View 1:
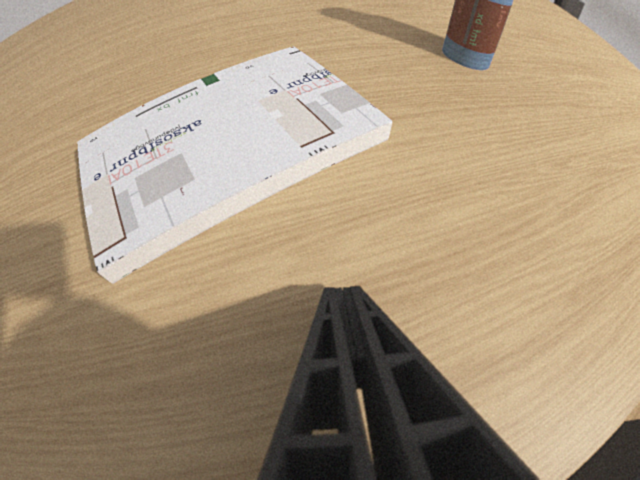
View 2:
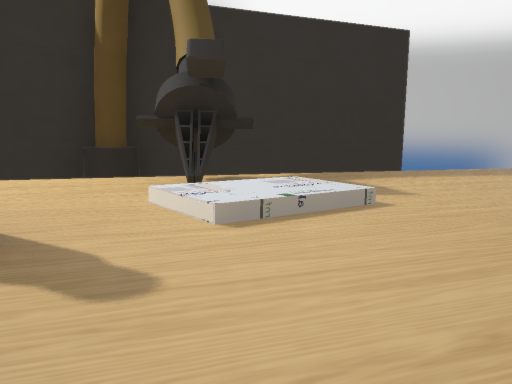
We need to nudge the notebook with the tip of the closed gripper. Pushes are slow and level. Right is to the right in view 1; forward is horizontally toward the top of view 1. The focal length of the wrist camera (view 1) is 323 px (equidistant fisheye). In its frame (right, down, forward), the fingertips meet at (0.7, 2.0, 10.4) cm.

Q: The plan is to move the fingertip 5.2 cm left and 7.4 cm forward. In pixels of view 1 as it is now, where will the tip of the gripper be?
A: (222, 142)

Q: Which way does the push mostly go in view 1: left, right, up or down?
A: up

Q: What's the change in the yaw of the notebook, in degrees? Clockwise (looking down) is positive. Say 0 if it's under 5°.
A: 0
